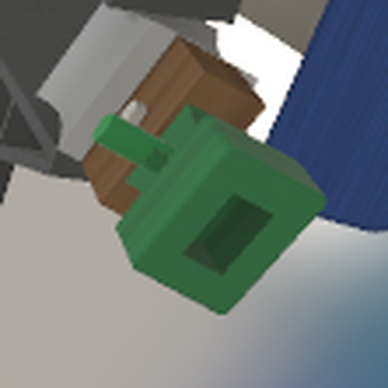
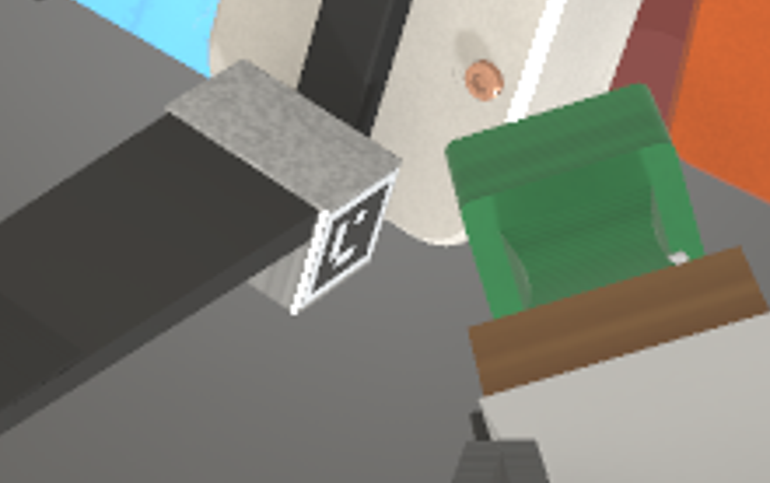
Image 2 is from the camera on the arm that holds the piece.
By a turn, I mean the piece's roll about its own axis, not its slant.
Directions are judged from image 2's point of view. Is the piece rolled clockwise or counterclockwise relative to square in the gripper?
counterclockwise
